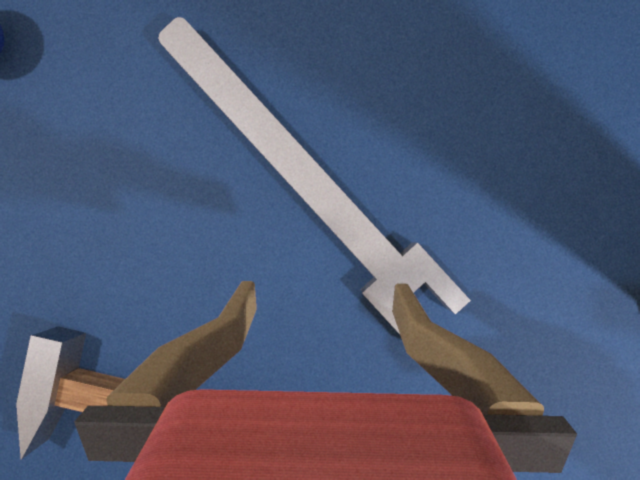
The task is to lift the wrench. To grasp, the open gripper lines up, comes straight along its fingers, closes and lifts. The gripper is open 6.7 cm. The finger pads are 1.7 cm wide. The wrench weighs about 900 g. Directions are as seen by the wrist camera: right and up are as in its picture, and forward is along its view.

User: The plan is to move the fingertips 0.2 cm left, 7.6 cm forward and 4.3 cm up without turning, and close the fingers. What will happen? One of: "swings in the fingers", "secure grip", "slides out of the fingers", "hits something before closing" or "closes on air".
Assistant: hits something before closing

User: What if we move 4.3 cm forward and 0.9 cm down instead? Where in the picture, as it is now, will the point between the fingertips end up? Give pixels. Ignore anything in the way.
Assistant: (323, 299)

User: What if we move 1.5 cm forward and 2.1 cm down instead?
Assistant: (323, 331)

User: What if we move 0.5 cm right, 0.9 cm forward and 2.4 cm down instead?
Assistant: (334, 340)

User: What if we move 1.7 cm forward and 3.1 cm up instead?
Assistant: (323, 234)
